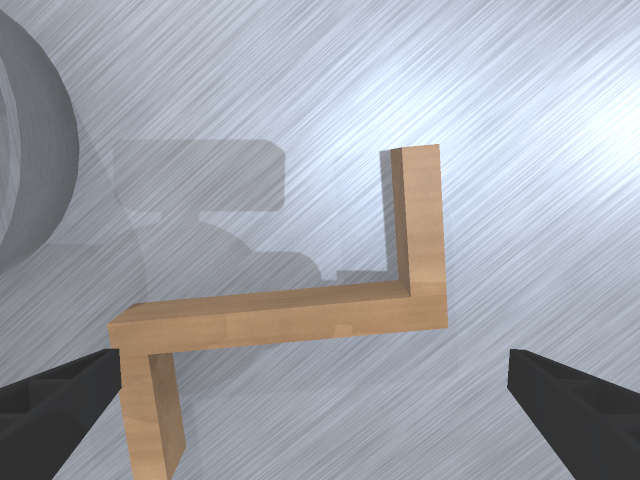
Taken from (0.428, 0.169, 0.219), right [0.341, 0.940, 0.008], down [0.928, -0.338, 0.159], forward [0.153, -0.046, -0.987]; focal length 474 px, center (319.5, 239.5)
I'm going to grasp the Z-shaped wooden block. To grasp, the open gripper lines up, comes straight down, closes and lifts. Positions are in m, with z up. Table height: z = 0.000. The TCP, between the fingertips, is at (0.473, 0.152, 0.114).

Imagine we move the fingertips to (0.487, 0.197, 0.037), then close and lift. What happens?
The fingers miss it, and close on air.

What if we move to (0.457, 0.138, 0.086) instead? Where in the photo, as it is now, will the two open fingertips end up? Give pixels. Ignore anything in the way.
(93, 292) and (407, 293)

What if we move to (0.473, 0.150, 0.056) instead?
(181, 301) and (436, 301)

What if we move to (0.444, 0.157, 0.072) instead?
(151, 222) and (443, 223)
